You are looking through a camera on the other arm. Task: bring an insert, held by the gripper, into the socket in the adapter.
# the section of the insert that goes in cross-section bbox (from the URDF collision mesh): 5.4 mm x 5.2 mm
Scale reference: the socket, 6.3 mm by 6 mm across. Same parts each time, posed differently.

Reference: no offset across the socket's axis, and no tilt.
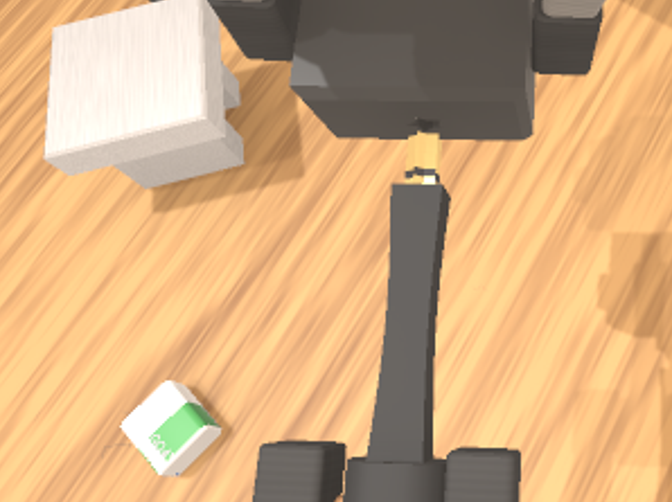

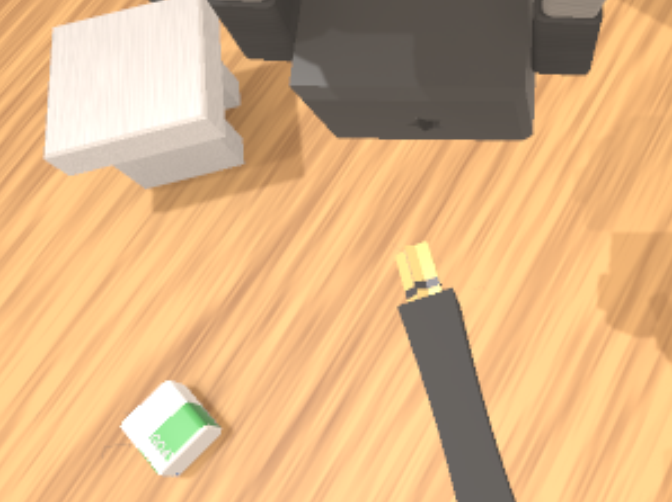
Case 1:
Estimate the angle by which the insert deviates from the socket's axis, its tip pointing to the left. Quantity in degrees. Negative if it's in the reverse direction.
19

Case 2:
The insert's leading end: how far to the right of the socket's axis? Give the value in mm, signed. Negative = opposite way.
-0.5

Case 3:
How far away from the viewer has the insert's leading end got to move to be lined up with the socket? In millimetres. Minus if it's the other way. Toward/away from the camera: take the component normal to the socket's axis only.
4.0

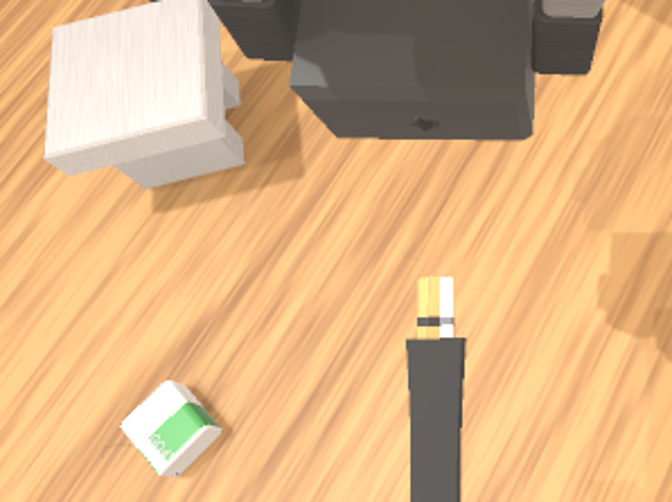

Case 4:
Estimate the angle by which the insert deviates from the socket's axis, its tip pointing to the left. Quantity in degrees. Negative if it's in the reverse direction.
4

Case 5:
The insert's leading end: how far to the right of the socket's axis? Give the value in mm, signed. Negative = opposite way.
3.3

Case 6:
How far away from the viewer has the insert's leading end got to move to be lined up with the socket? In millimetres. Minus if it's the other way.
2.2

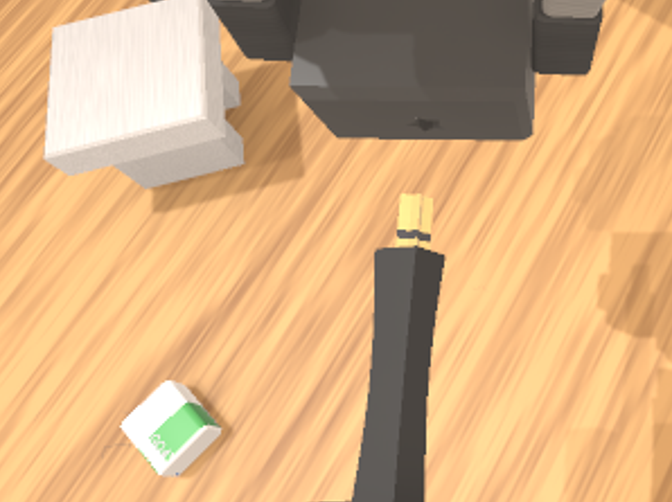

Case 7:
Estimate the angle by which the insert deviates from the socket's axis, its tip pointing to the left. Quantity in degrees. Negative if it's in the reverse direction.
0

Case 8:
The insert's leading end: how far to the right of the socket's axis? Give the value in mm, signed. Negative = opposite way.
-0.9

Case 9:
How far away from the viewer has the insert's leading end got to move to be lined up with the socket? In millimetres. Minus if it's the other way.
-3.4

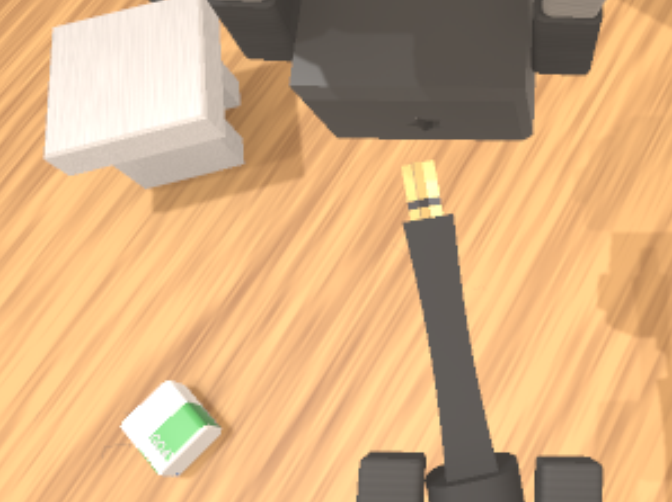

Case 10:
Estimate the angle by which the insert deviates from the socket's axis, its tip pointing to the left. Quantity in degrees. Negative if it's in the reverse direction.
14

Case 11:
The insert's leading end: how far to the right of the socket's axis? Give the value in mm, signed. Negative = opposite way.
-0.7

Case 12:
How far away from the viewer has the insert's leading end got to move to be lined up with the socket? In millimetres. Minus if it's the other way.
-0.9

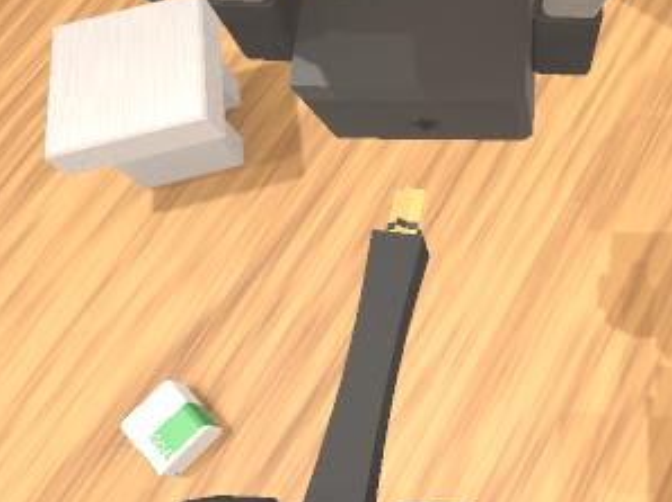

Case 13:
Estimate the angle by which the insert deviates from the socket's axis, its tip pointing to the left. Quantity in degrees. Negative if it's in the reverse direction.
-7

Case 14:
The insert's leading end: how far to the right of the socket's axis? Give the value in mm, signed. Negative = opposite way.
-1.3

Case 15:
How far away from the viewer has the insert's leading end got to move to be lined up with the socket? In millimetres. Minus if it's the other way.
-4.1

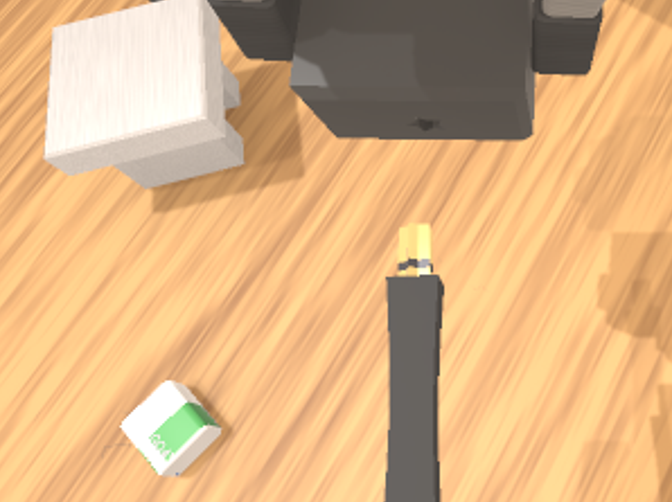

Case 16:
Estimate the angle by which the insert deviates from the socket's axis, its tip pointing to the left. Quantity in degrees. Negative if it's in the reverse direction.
4

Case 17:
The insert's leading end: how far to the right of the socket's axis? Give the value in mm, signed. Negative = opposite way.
-0.3

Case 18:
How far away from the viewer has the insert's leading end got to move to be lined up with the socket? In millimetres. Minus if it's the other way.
-4.7

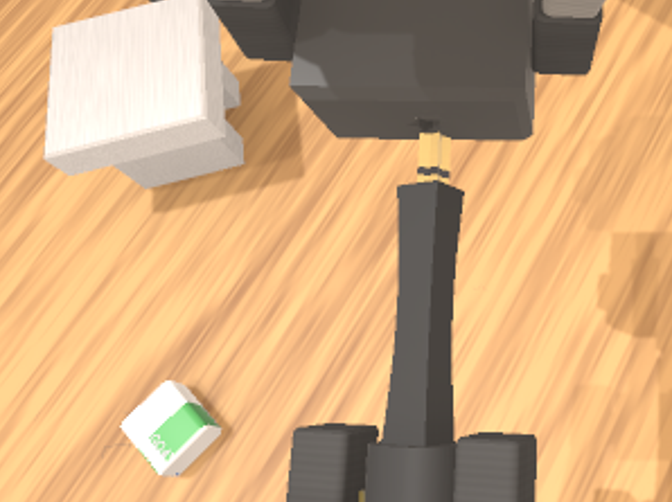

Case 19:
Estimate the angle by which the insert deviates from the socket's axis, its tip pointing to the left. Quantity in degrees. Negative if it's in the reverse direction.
1

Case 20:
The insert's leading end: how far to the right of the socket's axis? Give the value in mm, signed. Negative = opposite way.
1.3

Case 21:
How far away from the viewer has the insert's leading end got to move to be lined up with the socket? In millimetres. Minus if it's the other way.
-5.0
